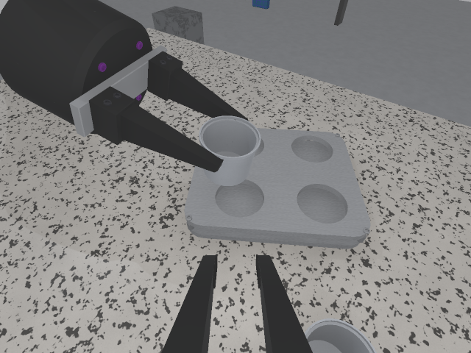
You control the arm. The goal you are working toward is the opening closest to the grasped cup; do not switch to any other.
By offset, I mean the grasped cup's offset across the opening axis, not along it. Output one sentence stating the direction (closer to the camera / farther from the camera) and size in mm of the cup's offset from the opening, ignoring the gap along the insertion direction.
The cup is 2 mm farther from the camera.
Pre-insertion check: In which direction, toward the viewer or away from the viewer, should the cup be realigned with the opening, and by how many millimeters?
Toward the viewer, 2 mm
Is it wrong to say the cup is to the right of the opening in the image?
Yes
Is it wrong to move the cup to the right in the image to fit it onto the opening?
No
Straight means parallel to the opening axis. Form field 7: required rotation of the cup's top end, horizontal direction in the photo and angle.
Left, 5°
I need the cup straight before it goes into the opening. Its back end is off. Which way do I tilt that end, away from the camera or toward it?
Away from the camera.
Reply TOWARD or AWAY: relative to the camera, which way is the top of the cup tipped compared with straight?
TOWARD
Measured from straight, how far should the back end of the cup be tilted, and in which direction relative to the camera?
4°, away from the camera
